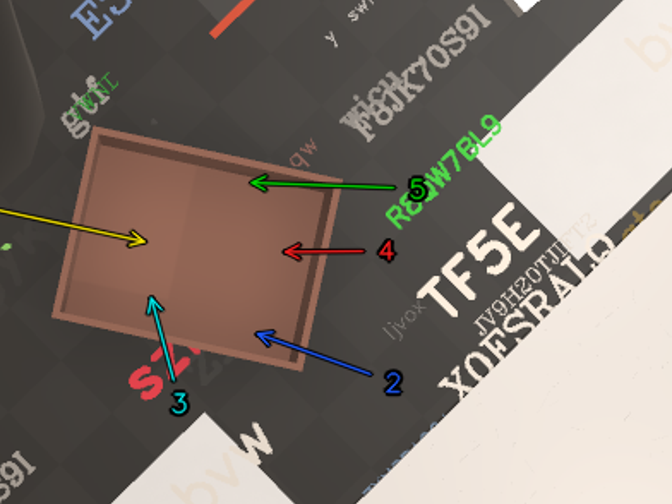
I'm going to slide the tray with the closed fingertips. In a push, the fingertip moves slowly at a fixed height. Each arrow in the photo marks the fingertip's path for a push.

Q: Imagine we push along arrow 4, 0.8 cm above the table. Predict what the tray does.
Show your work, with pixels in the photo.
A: The push goes from (363, 251) to (285, 251).
In the photo, it goes mostly left.
The center of mass is at (195, 251).
The push's line passes through the center of mass.
Pushing left, through the center of mass, slides it with almost no turn.
Answer: It slides along with almost no turn.
